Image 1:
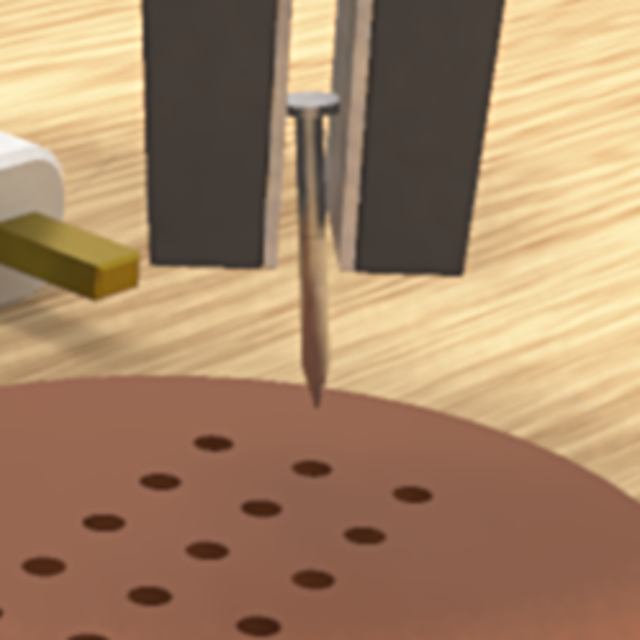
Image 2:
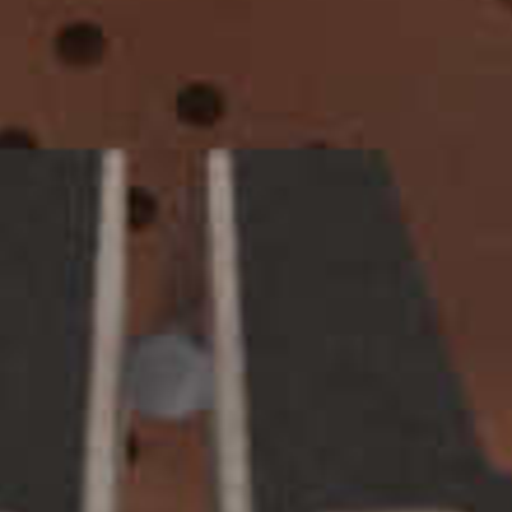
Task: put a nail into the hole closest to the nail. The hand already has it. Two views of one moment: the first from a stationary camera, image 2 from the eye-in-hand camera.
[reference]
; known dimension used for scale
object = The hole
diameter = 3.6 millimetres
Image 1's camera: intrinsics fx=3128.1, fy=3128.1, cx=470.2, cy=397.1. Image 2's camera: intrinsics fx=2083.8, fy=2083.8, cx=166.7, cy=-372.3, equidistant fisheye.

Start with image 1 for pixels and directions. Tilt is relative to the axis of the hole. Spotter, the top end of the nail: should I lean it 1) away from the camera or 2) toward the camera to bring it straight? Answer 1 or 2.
2

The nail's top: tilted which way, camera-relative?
Away from the camera.

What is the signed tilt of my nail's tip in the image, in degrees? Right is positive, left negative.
5°

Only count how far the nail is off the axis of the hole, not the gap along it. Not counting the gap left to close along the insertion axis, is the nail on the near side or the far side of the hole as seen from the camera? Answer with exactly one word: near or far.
near
